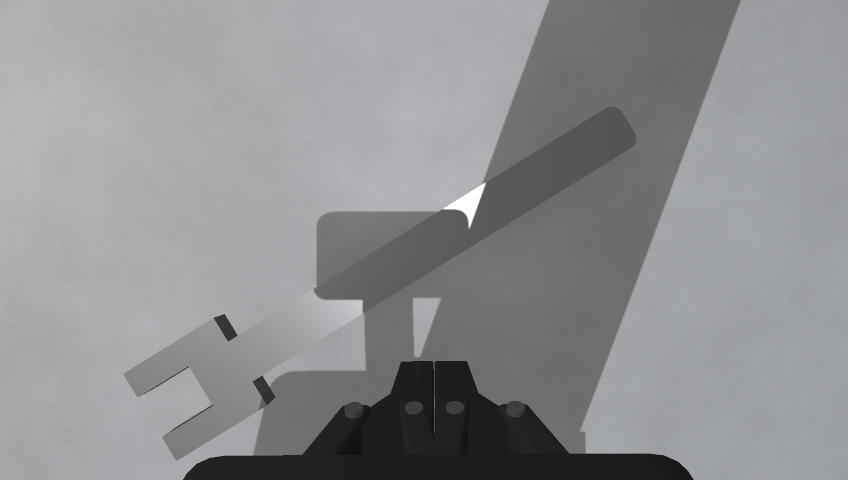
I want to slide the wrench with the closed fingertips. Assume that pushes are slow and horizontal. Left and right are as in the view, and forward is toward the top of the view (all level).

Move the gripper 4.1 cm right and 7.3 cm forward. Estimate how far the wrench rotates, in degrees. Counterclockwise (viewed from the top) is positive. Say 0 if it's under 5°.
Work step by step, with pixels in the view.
The push goes from (434, 384) to (568, 142).
In the view, it goes mostly up.
The center of mass is at (366, 283).
The push's line passes right of the center of mass.
Pushing up, right of the center of mass, turns it counterclockwise.
Answer: 11
